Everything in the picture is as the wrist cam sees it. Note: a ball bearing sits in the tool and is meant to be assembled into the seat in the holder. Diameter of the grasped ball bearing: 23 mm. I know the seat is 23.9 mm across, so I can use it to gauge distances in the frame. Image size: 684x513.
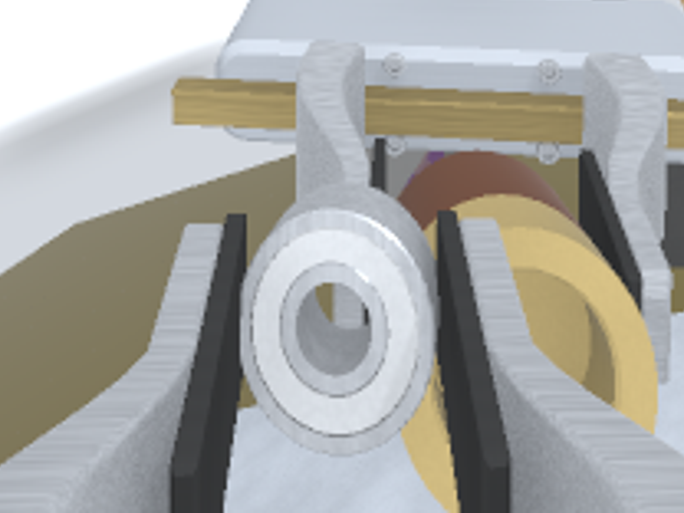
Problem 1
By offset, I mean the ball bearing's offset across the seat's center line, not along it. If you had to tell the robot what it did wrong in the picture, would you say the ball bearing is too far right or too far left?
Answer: I'd say it's too far left.

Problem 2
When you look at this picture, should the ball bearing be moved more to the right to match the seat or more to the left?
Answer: right

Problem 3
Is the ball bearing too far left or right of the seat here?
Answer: left

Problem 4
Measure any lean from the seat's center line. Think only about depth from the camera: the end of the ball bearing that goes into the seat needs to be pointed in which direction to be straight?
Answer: Toward the camera

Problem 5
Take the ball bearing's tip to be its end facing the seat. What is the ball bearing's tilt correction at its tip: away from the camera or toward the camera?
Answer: The tip needs 5° toward the camera.

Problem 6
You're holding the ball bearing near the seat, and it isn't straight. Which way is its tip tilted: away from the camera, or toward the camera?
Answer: away

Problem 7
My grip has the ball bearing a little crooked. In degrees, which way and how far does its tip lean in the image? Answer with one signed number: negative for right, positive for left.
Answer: -9°

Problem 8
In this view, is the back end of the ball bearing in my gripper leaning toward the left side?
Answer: Yes

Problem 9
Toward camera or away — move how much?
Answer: 18 mm away from the camera.

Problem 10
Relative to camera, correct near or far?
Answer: Far
